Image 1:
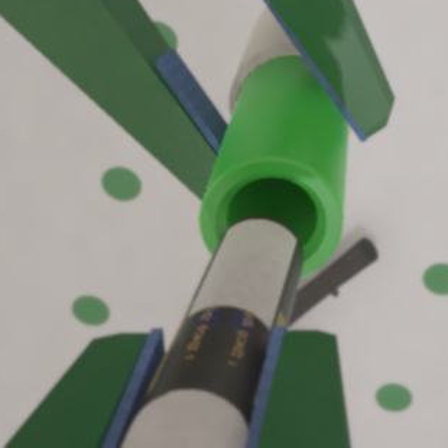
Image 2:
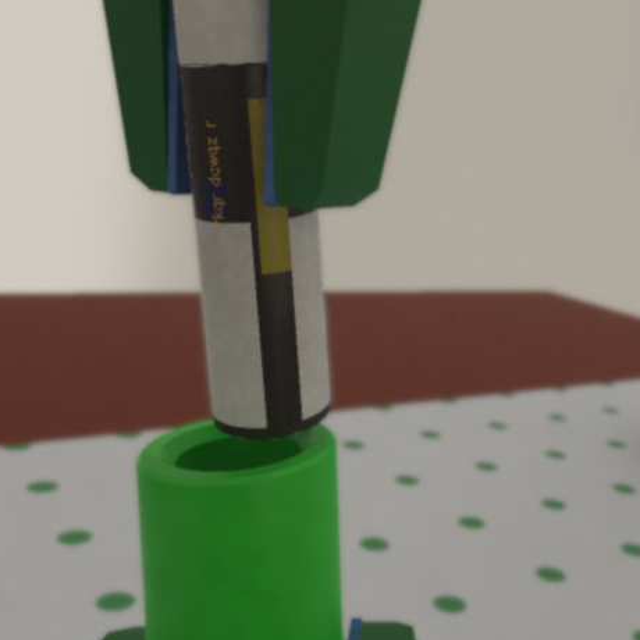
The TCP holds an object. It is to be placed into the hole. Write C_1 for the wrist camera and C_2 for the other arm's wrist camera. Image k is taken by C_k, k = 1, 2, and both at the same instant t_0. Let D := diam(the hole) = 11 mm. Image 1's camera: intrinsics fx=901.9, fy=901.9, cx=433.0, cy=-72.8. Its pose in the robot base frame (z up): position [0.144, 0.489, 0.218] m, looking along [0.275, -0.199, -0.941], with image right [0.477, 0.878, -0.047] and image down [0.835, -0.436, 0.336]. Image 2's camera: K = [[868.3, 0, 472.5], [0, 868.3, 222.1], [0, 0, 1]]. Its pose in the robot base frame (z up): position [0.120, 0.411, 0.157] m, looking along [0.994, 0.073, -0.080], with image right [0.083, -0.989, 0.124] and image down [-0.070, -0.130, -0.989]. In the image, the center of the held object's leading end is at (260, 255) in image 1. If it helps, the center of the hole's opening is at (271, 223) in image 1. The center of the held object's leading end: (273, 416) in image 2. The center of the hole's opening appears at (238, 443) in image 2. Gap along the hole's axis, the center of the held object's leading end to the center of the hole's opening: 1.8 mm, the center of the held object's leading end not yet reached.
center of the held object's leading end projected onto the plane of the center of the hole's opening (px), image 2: (273, 435)
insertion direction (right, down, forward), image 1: [-0.06, -0.25, 0.97]
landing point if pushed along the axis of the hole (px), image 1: (262, 246)

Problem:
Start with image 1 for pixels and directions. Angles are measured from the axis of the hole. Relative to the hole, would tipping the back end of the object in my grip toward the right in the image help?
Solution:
Yes

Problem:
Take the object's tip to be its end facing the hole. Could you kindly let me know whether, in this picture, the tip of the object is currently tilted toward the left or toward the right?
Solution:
The tip is tilted toward the right.

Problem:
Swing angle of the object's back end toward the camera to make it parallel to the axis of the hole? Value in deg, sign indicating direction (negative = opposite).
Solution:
-5
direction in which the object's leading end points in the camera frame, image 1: [0.00, -0.15, 0.99]
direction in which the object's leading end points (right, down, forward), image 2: [0.02, 0.98, 0.21]
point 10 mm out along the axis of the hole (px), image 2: (233, 333)
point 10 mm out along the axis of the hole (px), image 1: (260, 274)
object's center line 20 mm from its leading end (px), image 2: (256, 201)

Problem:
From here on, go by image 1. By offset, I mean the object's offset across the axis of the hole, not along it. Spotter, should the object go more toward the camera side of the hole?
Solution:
Yes
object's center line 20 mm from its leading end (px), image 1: (222, 359)

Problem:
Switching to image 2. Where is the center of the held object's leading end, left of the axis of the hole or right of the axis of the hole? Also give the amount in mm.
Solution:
3.1 mm right

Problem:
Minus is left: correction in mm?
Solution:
-3.1 mm
